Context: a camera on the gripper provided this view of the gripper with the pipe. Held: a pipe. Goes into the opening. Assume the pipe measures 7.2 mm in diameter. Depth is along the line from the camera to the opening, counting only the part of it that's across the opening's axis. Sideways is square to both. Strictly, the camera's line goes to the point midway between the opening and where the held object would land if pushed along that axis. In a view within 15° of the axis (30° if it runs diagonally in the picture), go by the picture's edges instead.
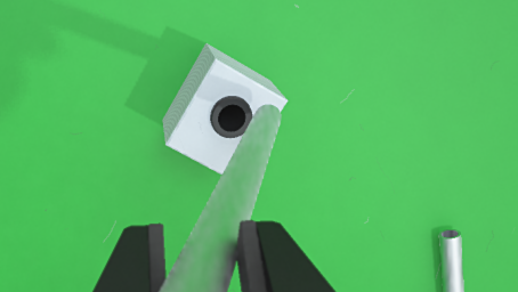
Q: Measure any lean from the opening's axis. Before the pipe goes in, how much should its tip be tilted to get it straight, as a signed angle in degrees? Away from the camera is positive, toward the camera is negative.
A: -12°

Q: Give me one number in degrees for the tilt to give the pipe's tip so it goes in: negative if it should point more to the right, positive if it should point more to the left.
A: +10°

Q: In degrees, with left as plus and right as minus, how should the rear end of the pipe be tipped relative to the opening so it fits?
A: -10°

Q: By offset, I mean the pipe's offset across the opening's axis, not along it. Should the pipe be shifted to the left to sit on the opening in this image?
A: Yes

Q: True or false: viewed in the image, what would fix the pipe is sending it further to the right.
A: False

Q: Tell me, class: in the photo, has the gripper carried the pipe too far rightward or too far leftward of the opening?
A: It has carried it too far rightward.
